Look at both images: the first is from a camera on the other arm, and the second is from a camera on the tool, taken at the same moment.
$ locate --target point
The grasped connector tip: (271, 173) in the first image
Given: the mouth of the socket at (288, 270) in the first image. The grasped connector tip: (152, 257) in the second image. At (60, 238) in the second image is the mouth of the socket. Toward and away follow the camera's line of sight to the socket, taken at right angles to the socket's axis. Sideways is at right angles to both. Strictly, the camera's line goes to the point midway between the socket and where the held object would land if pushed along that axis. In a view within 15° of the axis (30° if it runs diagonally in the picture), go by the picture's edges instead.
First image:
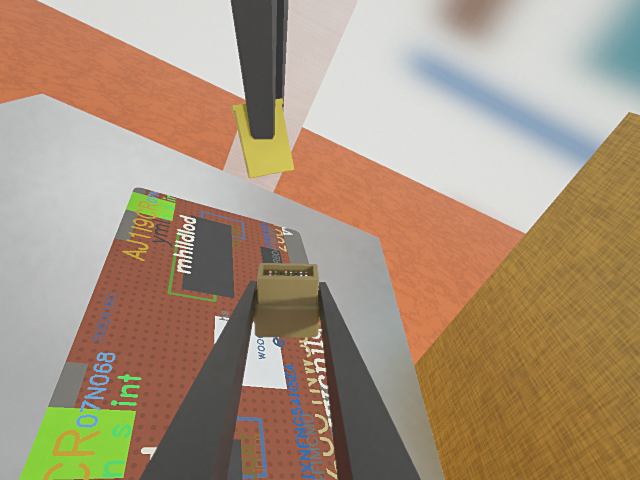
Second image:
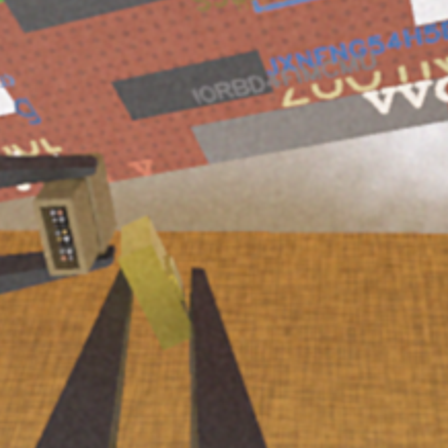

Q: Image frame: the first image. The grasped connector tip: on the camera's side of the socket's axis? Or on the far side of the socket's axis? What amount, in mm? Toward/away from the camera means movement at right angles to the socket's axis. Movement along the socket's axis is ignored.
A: 32 mm to the far side
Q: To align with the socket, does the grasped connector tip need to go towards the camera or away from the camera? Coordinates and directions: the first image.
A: Towards
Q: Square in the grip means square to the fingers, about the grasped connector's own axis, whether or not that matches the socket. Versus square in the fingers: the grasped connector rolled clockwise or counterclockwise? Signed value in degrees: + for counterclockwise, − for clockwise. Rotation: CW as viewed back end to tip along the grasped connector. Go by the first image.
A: +27
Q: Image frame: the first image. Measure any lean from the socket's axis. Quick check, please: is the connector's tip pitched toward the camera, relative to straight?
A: Yes
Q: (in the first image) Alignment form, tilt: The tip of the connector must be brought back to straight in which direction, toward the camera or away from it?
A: The tip must be brought back 15° away from the camera.
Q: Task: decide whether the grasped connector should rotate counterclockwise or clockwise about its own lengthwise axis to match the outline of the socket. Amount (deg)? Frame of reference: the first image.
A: 17 degrees clockwise
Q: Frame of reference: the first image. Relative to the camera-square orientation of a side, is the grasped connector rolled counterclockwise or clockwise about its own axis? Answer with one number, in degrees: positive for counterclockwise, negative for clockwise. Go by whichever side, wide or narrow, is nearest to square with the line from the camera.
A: +11
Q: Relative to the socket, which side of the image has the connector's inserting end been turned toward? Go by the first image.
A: Right
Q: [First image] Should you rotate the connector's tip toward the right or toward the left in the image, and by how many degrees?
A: Toward the left, 12°
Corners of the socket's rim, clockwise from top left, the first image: (263, 264), (313, 265), (314, 276), (262, 275)
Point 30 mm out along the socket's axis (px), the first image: (290, 199)
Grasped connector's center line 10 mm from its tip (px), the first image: (266, 150)
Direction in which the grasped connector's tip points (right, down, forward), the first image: [0.17, 0.95, 0.25]
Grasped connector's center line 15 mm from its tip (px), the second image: (155, 276)
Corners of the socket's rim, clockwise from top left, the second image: (39, 206), (65, 205), (80, 269), (55, 270)
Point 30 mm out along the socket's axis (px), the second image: (22, 300)
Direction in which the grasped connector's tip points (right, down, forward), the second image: [-0.18, -0.20, 0.96]
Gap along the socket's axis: 28 mm
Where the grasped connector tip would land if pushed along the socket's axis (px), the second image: (172, 203)
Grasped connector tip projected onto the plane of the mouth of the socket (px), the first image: (271, 231)
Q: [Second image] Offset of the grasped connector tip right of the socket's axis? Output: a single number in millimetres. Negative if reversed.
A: +22
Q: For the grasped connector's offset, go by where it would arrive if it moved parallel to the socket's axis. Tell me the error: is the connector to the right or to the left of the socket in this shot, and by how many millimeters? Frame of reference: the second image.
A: To the right, 22 millimeters
